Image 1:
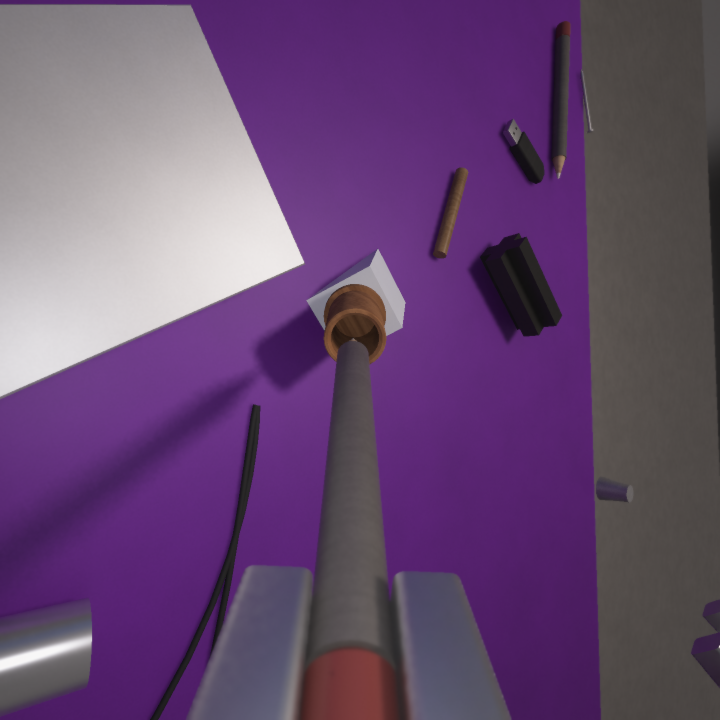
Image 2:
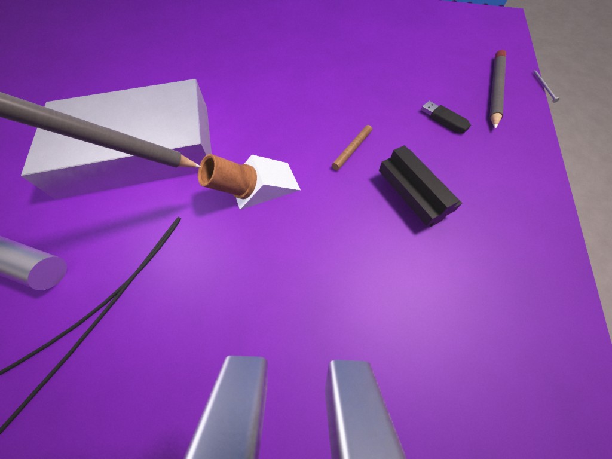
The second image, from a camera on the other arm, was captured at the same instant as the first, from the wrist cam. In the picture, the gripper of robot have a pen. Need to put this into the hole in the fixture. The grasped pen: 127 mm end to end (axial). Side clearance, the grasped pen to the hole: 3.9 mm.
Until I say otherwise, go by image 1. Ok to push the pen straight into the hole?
Yes. It's lined up and straight, so slide it straight in.
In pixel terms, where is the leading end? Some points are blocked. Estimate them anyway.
[353, 339]
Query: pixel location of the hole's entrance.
[355, 339]
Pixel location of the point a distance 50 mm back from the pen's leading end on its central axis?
[352, 404]
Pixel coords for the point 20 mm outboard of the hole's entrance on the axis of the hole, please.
[355, 359]
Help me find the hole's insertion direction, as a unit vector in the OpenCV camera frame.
[-0.01, -0.37, 0.93]
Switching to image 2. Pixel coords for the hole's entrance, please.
[206, 170]
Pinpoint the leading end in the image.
[200, 167]
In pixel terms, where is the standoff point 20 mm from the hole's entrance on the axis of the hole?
[177, 161]
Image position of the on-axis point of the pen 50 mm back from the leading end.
[115, 140]
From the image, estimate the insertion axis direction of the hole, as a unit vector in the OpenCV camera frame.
[0.65, 0.13, 0.75]
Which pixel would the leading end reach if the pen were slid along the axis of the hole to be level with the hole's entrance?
[205, 168]
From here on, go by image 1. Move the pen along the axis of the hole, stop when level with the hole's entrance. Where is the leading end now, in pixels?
[353, 336]
